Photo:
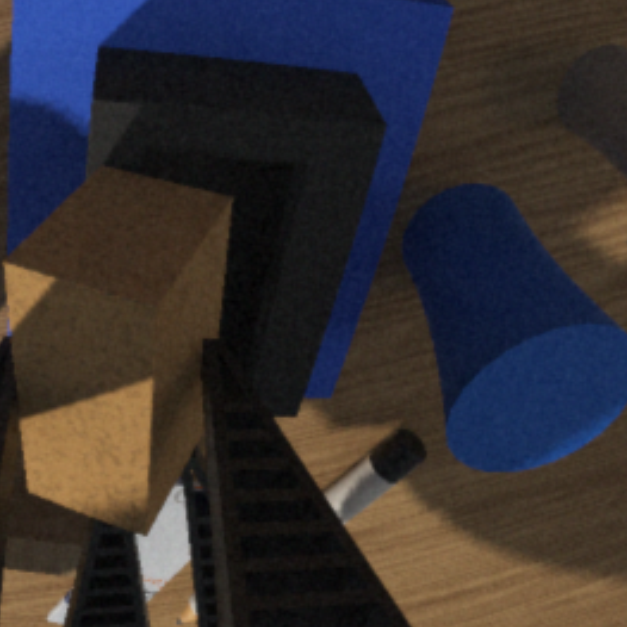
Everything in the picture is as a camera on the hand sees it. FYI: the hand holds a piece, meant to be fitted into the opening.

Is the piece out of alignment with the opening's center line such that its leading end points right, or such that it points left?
Right
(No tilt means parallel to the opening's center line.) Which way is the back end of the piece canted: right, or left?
It's canted left.
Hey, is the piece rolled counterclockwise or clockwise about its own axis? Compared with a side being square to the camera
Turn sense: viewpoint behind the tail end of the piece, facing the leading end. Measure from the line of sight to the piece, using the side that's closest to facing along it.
Counterclockwise
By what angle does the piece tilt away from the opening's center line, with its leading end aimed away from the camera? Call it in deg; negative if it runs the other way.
5
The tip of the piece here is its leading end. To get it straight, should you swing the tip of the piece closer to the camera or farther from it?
closer
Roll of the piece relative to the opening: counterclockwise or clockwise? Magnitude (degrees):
Counterclockwise, 5°
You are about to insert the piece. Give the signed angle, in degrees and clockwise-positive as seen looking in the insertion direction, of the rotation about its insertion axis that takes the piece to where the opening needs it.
+5°
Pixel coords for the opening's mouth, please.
[198, 287]
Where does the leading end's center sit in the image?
[159, 303]
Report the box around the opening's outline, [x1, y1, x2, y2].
[116, 155, 296, 390]
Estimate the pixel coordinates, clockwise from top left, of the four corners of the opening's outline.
[142, 155], [296, 169], [241, 390], [116, 383]
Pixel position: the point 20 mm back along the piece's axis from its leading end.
[117, 364]
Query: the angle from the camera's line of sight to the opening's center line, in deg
40°
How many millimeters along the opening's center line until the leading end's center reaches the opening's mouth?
6.4 mm
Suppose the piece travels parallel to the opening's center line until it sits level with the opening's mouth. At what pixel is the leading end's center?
[158, 283]
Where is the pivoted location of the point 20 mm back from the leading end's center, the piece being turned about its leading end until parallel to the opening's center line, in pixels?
[162, 374]
